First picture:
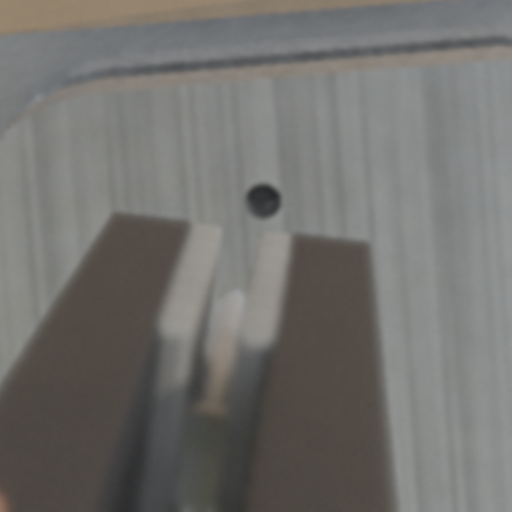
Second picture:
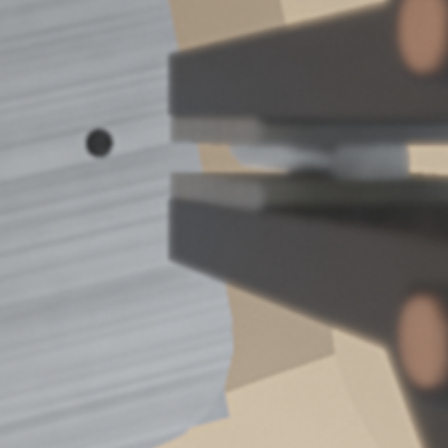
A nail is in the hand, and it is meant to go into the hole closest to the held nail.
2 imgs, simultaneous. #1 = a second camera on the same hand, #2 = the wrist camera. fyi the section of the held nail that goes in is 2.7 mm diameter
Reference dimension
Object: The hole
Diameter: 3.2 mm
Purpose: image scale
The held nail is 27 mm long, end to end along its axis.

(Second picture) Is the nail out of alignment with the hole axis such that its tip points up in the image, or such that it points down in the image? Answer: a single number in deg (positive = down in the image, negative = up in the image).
-1

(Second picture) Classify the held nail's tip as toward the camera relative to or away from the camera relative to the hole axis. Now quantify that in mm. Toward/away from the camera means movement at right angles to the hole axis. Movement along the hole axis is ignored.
2.7 mm away

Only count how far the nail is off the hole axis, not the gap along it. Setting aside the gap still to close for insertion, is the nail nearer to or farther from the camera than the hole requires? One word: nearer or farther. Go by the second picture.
farther
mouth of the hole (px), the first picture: [263, 201]
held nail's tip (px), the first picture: [237, 292]
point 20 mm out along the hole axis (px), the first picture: [244, 284]
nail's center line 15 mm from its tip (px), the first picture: [219, 378]
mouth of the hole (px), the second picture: [99, 143]
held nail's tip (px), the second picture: [231, 149]
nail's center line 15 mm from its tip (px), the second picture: [304, 156]
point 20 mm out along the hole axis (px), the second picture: [165, 148]
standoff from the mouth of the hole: 29.1 mm
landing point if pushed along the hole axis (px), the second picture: [124, 141]
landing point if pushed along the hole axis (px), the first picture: [265, 169]
